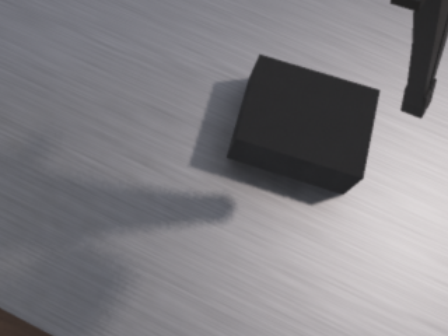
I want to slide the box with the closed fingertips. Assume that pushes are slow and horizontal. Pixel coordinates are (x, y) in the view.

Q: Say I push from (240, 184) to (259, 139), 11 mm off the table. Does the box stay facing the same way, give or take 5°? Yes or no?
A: No
